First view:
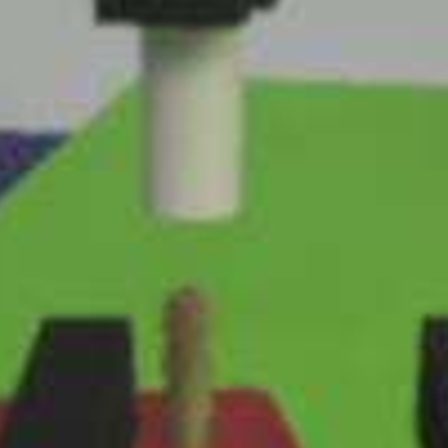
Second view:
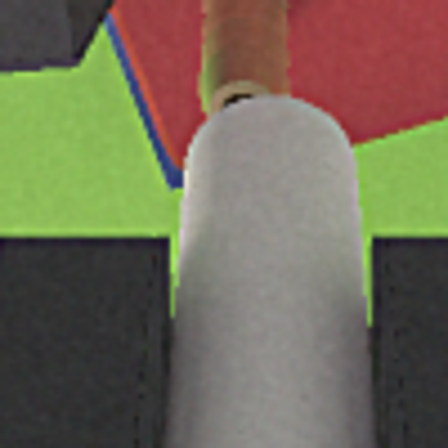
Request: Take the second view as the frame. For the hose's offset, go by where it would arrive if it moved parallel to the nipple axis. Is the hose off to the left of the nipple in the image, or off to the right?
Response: It's off to the right.
